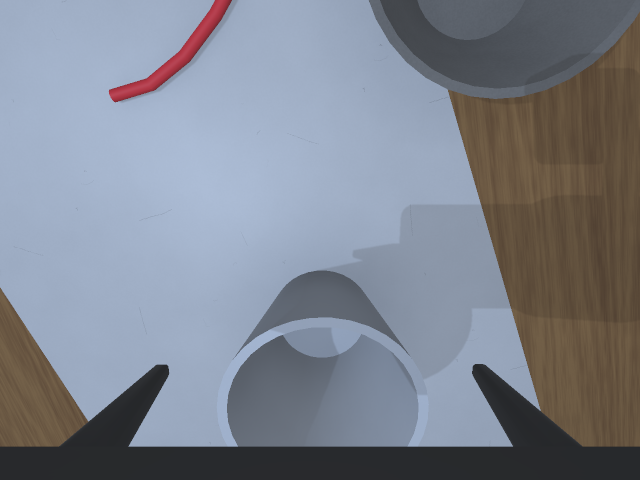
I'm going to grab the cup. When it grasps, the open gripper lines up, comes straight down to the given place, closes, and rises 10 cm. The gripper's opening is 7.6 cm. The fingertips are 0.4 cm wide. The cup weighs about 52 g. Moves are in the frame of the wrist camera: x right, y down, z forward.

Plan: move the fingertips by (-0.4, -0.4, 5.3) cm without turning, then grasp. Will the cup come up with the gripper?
No.

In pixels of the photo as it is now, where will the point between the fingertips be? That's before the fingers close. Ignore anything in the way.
(309, 315)

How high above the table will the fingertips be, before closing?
5.3 cm

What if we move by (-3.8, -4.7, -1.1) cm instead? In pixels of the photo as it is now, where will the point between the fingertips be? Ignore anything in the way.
(151, 174)

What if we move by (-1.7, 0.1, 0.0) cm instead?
(252, 374)

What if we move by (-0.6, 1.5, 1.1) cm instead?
(299, 412)

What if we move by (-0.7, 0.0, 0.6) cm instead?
(294, 362)

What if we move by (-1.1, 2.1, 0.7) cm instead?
(278, 437)
